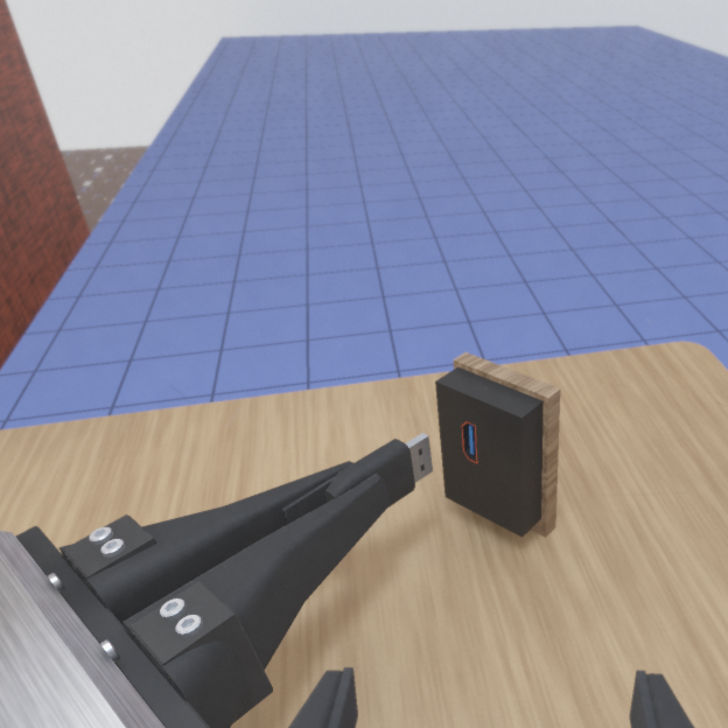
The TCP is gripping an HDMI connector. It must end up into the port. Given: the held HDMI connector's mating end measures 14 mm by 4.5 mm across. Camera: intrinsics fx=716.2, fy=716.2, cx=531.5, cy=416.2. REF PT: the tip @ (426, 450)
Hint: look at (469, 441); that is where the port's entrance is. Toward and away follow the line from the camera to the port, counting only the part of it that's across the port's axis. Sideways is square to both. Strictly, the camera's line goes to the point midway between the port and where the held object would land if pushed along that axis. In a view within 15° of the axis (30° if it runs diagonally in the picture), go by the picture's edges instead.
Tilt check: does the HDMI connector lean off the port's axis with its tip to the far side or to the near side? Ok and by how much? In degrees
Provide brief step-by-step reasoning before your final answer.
Tip at (426, 450)
10 mm back along its center line: (402, 465)
If it were straight, that would be at (404, 466)
The difference has a component of 0.8 px to the far side
At about 1.7 px/mm, that's 0.8 / 1.7 = 0.5 mm
Its tail end leans asin(0.5 / 10) = 3° that way, so its tip points to the near side
Answer: Near side, 3°
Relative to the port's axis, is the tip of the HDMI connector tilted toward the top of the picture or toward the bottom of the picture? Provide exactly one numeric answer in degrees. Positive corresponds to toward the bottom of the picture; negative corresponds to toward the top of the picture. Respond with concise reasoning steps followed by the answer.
Tip at (426, 450)
10 mm back along its center line: (402, 465)
If it were straight, that would be at (404, 466)
The difference has a component of 1.8 px toward the top of the picture
At about 3.22 px/mm, that's 1.8 / 3.22 = 0.6 mm
Its tail end leans asin(0.6 / 10) = 3° that way, so its tip points toward the bottom of the picture
Answer: 3
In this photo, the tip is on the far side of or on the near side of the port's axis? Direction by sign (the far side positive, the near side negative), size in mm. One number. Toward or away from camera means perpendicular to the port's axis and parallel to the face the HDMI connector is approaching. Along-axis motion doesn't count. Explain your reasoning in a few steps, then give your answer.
Tip at (426, 450), port at (469, 441)
Gap along the axis ≈ 9.9 mm
Pushed straight in, it lands at (447, 435)
Its miss has a component of 14.4 px to the far side
Scale that way ≈ 1.82 px/mm
Offset = 14.4 / 1.82 = 7.9 mm
Answer: 7.9
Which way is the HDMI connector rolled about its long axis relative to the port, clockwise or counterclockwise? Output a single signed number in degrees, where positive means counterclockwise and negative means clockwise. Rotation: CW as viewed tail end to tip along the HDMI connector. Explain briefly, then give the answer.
Across its tip, its midline runs from (424, 432) to (428, 468)
Matched to the port, that would run from (424, 433) to (428, 467)
So it's rolled about 2° counterclockwise
Answer: 2
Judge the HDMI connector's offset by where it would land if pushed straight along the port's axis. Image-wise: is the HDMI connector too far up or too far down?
Too far up
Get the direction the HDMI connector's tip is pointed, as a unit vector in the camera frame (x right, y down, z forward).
[0.64, -0.44, 0.63]
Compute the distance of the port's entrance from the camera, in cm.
23.1 cm
